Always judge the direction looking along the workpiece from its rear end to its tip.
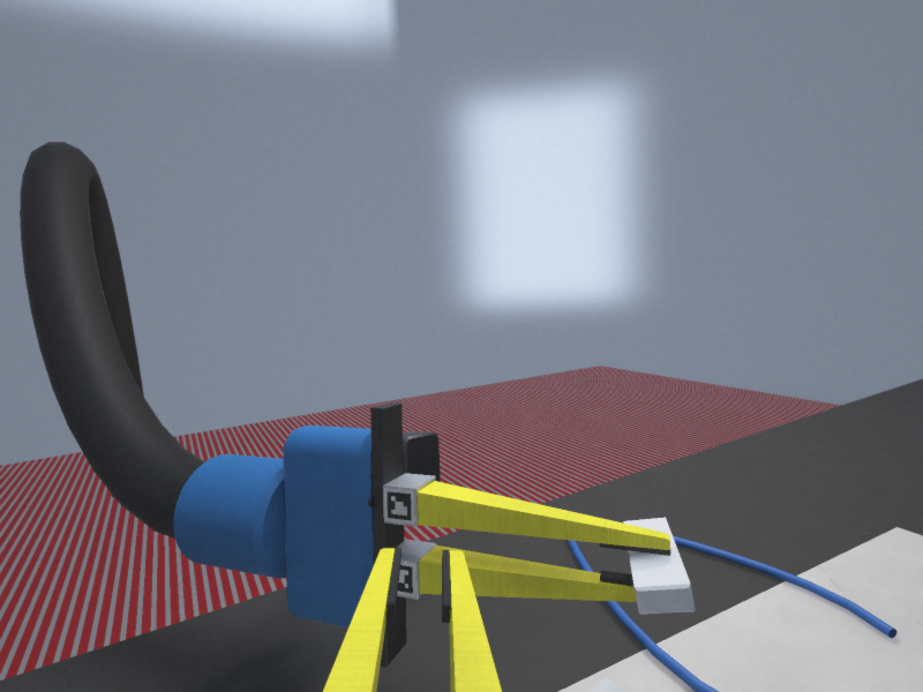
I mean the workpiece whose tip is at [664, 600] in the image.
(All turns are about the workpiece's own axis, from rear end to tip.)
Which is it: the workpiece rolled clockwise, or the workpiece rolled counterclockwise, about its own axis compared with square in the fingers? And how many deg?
10° clockwise

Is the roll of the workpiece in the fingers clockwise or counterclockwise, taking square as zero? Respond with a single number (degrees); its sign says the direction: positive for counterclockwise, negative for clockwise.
-10
